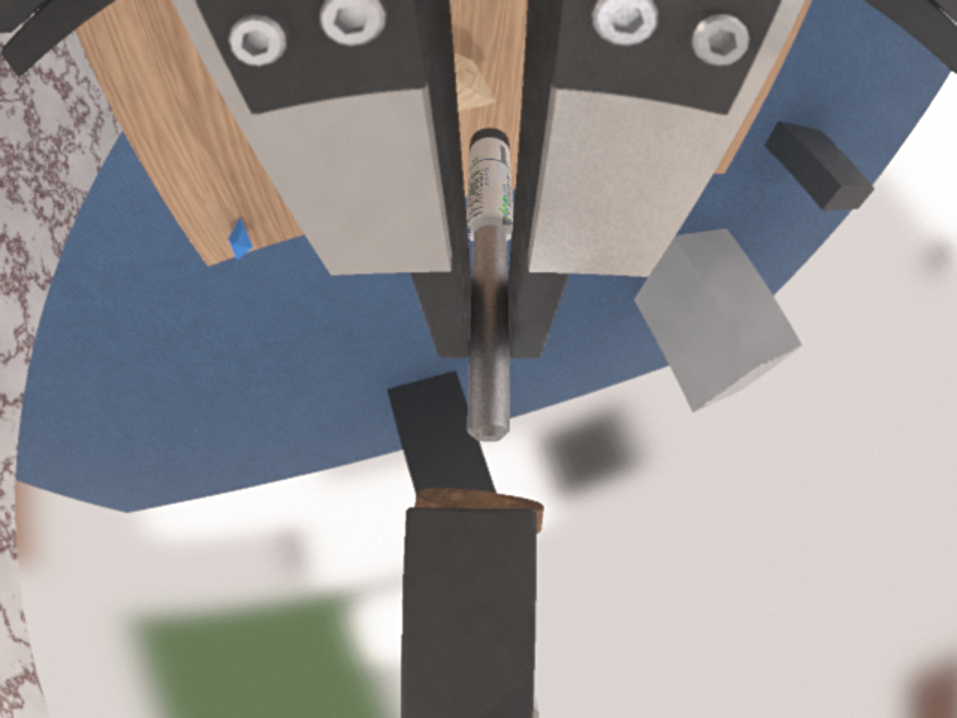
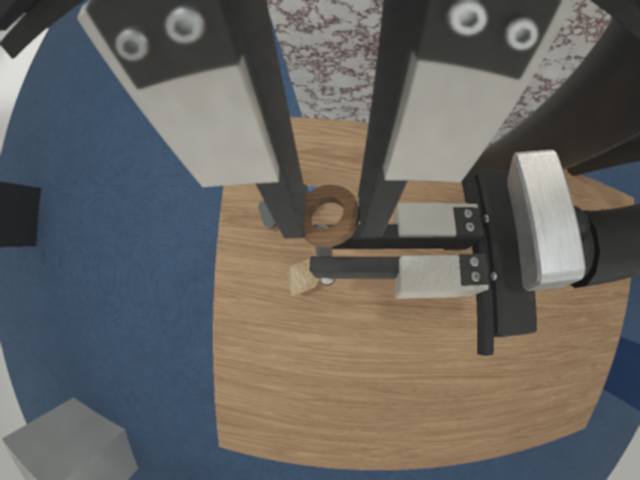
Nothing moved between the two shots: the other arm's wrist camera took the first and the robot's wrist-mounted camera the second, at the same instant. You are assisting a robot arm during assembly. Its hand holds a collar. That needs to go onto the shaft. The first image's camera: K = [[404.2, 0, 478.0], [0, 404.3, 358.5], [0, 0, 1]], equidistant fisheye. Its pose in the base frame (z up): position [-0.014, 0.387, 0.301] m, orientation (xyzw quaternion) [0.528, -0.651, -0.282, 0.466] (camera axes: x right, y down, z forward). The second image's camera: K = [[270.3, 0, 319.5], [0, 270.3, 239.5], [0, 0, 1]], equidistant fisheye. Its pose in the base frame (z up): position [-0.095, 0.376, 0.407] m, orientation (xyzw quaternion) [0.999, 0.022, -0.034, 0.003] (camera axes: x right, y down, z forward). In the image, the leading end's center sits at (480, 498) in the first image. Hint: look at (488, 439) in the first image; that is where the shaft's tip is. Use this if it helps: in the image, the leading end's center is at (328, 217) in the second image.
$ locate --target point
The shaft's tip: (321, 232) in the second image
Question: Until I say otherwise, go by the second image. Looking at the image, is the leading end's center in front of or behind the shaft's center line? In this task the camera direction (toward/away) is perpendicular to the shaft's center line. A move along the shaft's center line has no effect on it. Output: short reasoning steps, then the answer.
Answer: The second image: leading end at (328, 217), shaft at (321, 232)
The first image: leading end at (480, 498), shaft at (488, 439)
Let g be the gap along the axis, d the offset away from the second image's camera, and s the offset to the right in the second image
s ≈ 3.6 mm
In the second image it looks 5.8 mm out along the axis: 0.35 g + 0.94 d - 0.04 s = 5.8
In the first image it looks 12.6 mm out along the axis: 0.97 g + 0.03 d - 0.24 s = 12.6
Solving: g = 13.8 mm, d = 1.2 mm
So: Behind

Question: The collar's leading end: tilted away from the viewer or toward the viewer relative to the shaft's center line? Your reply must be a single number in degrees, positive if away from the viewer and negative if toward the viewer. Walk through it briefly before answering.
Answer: Leading end at (328, 217)
10 mm back along its center line: (322, 205)
If it were straight, that would be at (328, 207)
The difference has a component of 2.8 px away from the viewer
At about 2.32 px/mm, that's 2.8 / 2.32 = 1.2 mm
Its back end leans asin(1.2 / 10) = 7° that way, so its leading end points toward the viewer
So: -7

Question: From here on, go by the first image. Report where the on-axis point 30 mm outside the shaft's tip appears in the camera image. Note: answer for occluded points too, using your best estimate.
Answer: (486, 573)

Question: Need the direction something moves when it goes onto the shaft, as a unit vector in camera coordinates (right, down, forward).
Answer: [0.02, -0.90, 0.43]

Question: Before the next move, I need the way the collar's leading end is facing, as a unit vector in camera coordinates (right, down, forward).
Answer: [0.10, -0.98, 0.19]

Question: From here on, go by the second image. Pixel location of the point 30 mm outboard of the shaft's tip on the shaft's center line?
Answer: (318, 204)

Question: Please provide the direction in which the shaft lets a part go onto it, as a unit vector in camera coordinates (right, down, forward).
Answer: [0.05, 0.32, 0.95]

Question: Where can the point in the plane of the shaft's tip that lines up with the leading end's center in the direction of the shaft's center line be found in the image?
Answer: (329, 229)

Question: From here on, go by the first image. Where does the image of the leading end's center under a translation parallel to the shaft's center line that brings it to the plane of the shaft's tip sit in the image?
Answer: (481, 435)
